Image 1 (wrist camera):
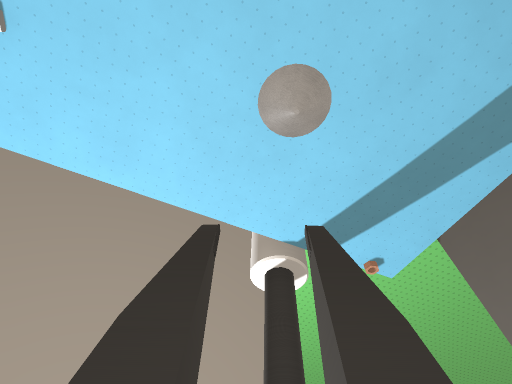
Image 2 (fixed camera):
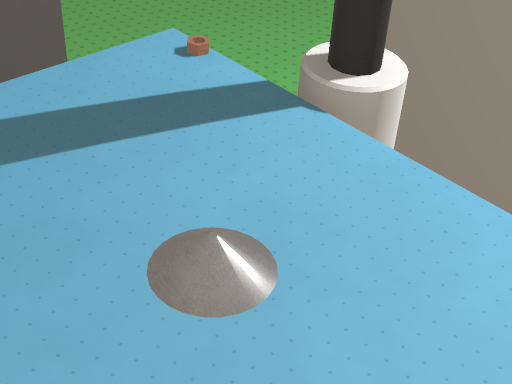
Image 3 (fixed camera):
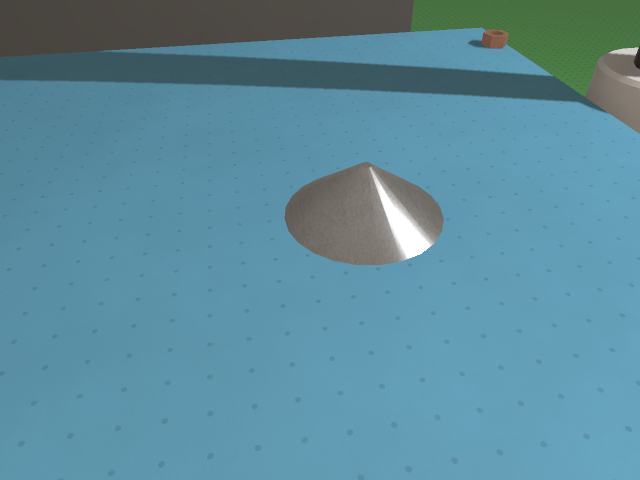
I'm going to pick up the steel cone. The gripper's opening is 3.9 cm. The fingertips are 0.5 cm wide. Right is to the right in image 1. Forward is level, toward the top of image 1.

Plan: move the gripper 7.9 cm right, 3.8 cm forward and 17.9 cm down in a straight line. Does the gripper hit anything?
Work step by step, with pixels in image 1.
Path of the gripper's tip: (262, 227) to (352, 61)
Height above the table: 19.9 cm to 2.0 cm
Nothing is in the way.
Answer: No.
